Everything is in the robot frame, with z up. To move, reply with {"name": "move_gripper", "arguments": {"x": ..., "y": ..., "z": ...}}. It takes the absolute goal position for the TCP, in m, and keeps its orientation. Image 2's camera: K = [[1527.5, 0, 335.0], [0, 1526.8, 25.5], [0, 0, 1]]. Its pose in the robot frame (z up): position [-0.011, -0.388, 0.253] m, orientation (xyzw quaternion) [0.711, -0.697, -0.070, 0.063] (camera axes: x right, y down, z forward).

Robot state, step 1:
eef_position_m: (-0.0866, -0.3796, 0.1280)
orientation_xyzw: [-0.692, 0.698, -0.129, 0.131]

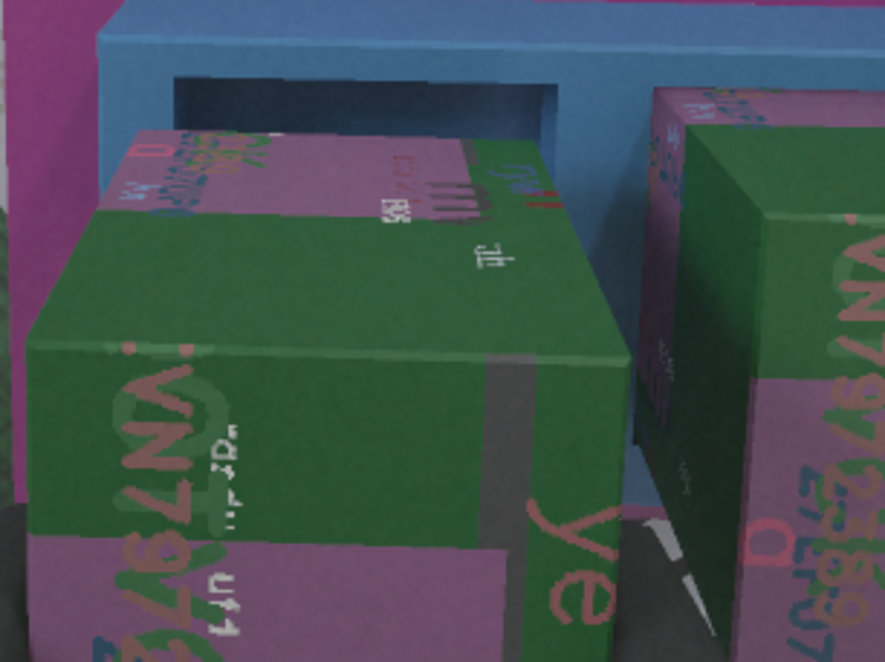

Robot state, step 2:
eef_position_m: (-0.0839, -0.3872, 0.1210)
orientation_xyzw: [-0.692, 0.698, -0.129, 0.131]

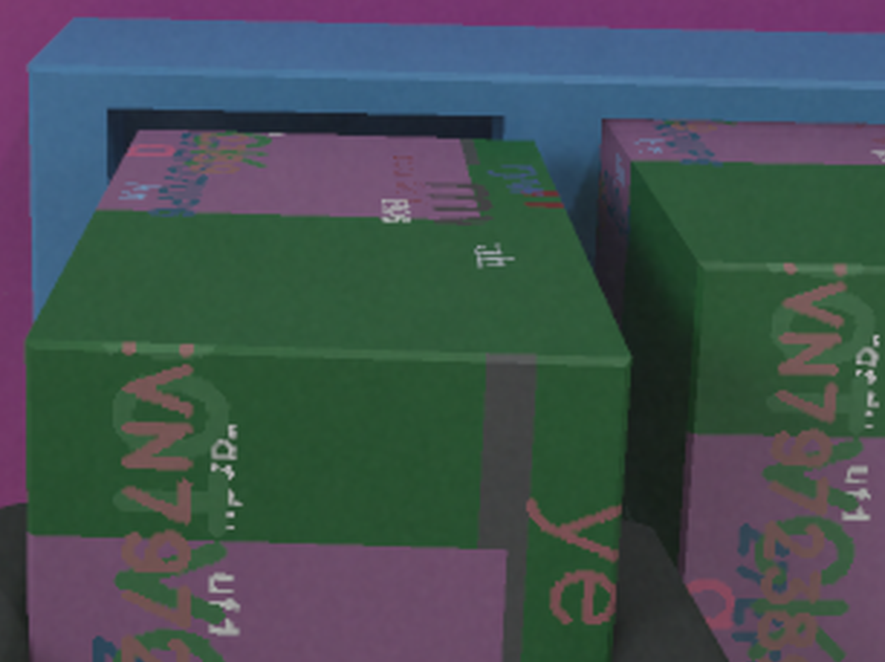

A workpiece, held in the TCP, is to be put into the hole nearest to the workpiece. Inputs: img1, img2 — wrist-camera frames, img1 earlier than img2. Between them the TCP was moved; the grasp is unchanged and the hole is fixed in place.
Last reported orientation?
[-0.692, 0.698, -0.129, 0.131]

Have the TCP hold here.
{"name": "move_gripper", "arguments": {"x": -0.0839, "y": -0.3872, "z": 0.1210}}

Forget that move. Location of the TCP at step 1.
(-0.0866, -0.3796, 0.1280)
